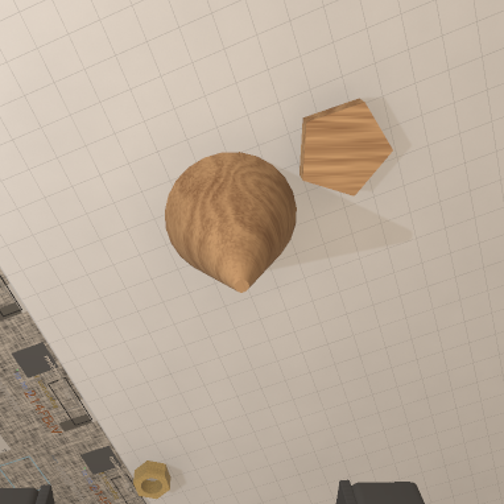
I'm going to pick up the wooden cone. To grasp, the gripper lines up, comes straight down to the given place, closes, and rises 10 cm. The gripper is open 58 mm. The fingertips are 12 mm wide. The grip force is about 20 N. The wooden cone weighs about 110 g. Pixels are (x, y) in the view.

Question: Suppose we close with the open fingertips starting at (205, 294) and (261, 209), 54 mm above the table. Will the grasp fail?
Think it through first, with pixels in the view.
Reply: Way in: clear.
The fingers overlap it by 39 mm from their tips.
Width at the pads: 37 mm
Once gripped, the pads press on it about 20° from head-on.
Weight: about 110 g
Center of mass: (233, 233), 2 mm horizontally from the middle of where it's gripped
The pads can hold that.
Answer: No.
